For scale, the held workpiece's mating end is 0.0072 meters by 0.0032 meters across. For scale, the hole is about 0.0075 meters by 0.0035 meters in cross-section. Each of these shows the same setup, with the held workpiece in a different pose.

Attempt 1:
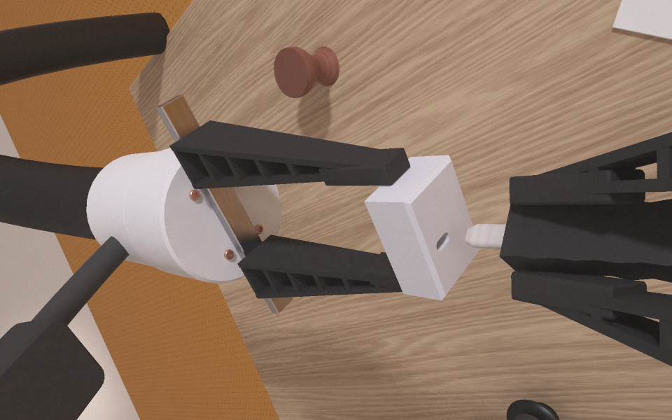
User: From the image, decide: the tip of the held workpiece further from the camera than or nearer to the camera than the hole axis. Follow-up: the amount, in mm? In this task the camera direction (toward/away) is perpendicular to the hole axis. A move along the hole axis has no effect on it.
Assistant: 4.3 mm nearer

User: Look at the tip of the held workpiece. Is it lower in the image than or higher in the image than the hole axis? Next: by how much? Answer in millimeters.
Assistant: 2.4 mm higher

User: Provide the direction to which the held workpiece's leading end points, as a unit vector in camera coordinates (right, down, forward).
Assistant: [-0.72, 0.01, 0.69]

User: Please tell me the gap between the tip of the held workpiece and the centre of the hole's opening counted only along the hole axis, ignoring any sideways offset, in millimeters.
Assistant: 11.2

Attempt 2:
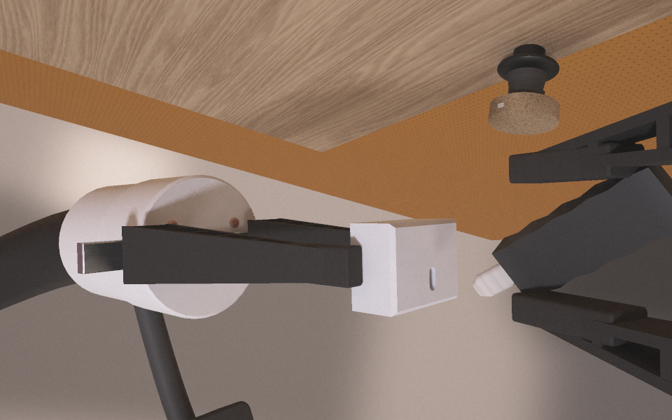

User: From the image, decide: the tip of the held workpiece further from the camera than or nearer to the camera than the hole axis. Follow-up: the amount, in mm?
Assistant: 4.3 mm nearer

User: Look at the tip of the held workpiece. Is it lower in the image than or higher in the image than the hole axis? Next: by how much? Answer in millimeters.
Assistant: 1.8 mm lower

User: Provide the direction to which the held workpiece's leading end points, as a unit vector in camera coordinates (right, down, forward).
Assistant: [-0.59, 0.49, 0.64]

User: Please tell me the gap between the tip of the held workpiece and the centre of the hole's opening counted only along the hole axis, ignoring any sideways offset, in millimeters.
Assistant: 18.0

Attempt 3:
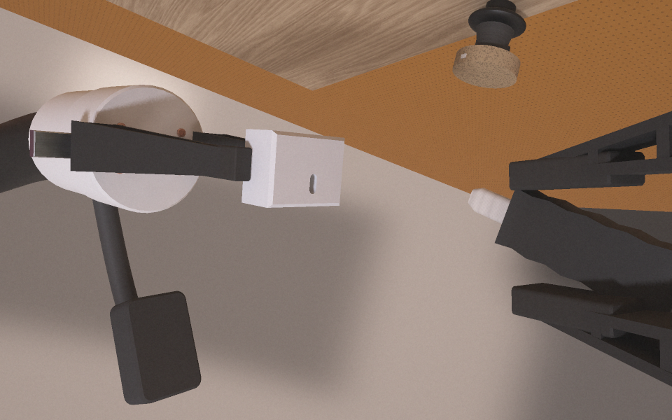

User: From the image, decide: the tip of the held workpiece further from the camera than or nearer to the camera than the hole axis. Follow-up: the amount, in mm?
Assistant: 1.8 mm nearer

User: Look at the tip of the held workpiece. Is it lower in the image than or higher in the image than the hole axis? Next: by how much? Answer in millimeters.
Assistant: 3.0 mm higher

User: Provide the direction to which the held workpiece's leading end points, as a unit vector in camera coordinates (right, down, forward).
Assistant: [-0.67, -0.38, 0.63]

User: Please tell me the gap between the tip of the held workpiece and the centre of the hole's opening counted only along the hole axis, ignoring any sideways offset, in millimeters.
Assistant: 67.5

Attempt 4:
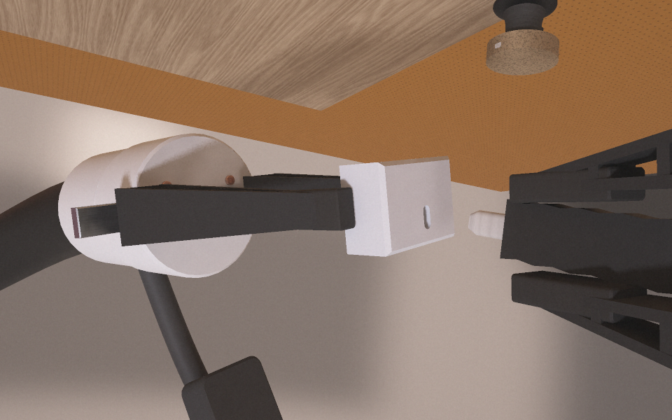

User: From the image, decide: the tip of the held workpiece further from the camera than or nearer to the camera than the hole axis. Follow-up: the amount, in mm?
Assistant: 0.7 mm nearer

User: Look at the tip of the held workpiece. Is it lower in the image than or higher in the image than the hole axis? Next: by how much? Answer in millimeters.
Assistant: 1.2 mm lower

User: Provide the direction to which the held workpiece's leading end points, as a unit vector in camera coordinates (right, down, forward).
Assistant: [-0.66, -0.13, 0.74]

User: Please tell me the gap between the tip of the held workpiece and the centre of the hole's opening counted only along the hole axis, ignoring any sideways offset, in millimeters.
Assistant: 15.6

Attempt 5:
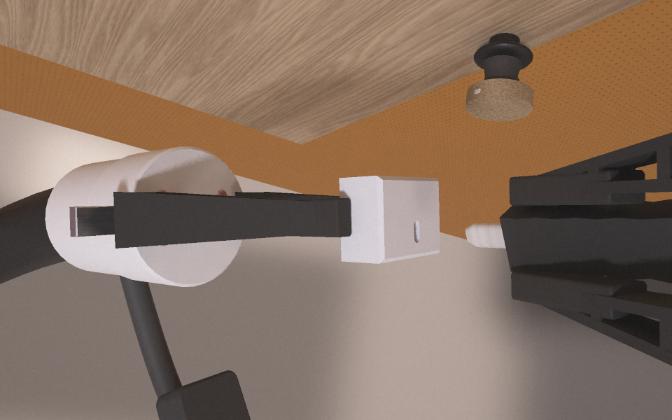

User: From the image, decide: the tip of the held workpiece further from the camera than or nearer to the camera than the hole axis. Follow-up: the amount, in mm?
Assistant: 11.7 mm nearer

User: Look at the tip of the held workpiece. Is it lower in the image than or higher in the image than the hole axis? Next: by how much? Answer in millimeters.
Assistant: 0.7 mm lower

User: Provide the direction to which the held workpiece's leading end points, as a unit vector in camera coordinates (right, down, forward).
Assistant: [-0.72, 0.01, 0.69]

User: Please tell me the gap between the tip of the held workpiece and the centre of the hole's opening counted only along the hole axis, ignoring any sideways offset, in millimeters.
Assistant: 24.5
